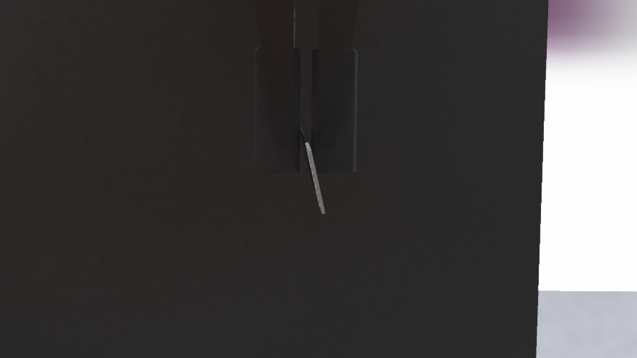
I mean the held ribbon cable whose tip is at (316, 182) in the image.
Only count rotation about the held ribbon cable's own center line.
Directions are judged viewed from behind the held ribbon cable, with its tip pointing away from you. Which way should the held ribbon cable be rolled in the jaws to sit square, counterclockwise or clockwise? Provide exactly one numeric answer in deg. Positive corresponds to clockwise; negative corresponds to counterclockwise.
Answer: -13
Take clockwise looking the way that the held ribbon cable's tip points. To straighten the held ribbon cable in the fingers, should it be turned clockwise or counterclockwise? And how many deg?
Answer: counterclockwise, 13°
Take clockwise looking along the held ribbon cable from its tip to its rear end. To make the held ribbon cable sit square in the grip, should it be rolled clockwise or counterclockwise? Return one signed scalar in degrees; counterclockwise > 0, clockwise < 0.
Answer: -13
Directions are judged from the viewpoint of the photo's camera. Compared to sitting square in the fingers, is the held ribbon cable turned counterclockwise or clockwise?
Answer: counterclockwise
